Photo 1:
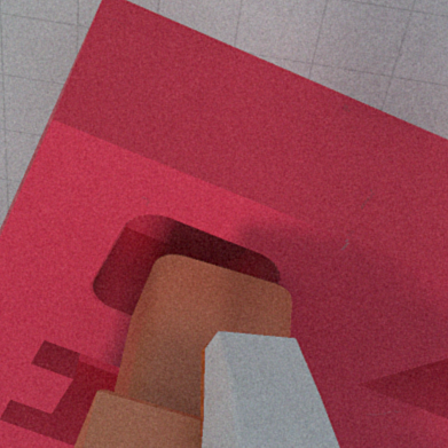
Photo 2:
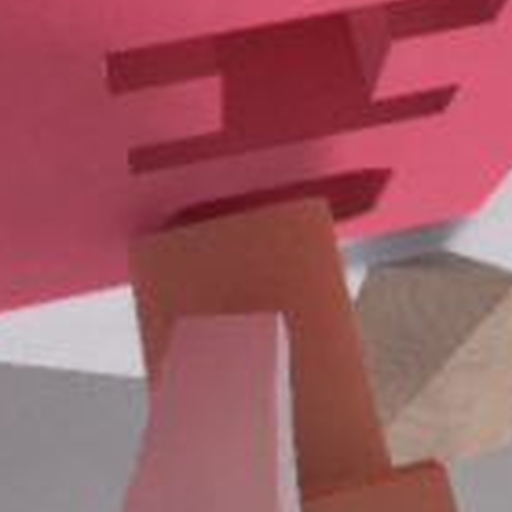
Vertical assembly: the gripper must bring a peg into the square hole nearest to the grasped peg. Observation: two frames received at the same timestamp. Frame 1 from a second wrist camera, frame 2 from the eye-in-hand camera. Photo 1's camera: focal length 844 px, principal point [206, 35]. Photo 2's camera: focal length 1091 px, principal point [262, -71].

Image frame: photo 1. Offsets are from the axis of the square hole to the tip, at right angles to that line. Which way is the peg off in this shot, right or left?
It's off to the right.
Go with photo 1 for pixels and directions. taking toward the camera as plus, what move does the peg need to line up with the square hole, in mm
+3 mm
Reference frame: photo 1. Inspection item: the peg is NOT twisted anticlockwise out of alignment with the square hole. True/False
False
